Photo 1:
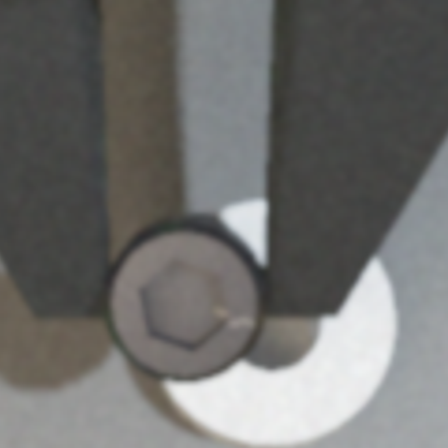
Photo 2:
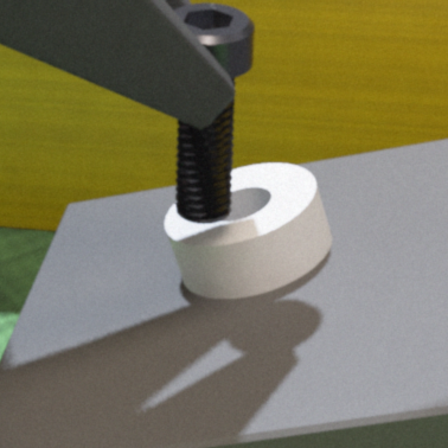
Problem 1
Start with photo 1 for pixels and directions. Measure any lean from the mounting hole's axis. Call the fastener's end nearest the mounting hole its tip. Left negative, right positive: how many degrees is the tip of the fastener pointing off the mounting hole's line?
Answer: 2.9°
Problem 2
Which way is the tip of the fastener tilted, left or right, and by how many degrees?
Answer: Right, 2.9 degrees
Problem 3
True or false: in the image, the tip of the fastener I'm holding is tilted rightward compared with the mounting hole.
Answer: True
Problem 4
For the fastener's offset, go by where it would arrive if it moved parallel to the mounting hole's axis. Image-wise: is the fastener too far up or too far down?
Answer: Too far up
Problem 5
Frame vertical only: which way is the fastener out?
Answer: Toward the top
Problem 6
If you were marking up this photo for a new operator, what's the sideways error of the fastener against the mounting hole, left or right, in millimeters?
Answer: Left, 4.9 mm
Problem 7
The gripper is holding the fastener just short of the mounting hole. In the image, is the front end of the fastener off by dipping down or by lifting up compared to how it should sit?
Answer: up
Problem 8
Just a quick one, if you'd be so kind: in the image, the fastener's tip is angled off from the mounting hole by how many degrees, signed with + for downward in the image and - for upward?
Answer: -17.6°
